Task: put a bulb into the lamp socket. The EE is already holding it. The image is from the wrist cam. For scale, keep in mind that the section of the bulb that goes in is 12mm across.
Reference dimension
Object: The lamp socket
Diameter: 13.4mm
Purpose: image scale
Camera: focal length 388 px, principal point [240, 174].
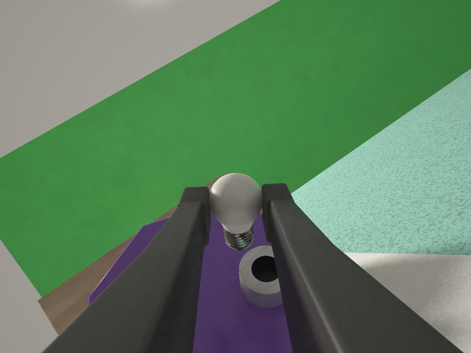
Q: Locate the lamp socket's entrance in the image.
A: [266, 268]
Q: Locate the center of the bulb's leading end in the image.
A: [239, 239]
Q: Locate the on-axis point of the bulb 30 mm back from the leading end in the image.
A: [235, 190]
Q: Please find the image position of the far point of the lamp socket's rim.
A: [265, 255]
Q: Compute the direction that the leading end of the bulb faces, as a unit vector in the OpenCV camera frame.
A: [0.05, 0.70, 0.71]
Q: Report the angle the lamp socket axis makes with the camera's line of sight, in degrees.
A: 31°
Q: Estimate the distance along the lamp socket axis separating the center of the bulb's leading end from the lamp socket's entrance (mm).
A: 21.7 mm
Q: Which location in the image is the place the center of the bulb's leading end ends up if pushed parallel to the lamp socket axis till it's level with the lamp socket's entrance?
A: [241, 266]
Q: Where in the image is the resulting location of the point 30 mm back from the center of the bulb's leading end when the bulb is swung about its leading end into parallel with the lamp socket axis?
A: [235, 190]
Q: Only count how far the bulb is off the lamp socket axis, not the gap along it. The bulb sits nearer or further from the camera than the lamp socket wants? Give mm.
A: Further, 1.2 mm.
